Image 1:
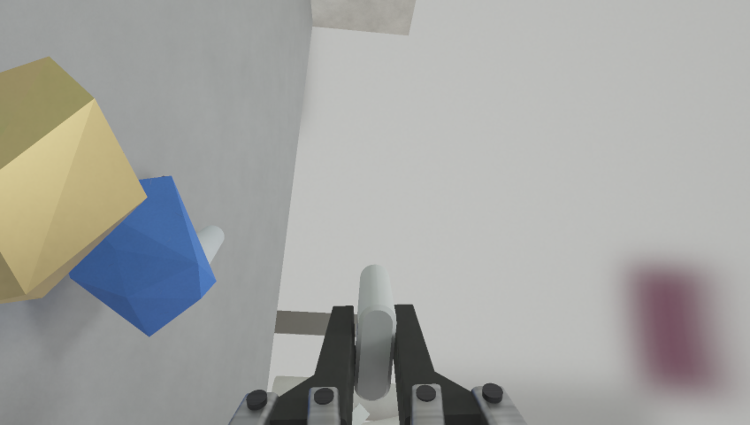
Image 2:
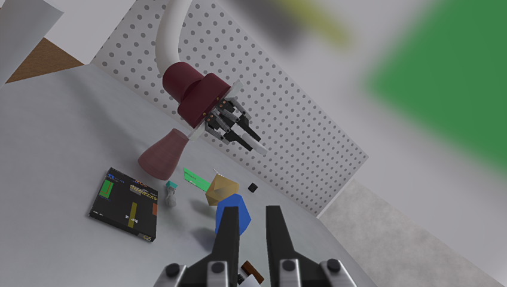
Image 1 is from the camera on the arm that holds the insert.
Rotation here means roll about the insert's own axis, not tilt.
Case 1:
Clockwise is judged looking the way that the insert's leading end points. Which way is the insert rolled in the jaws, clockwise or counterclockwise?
clockwise
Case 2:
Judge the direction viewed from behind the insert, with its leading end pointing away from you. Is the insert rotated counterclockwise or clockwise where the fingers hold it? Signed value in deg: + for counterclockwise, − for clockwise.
-5.6
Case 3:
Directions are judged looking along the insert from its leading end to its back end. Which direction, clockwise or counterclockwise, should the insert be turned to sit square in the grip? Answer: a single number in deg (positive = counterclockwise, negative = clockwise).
-5.6
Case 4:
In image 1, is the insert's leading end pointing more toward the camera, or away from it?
away
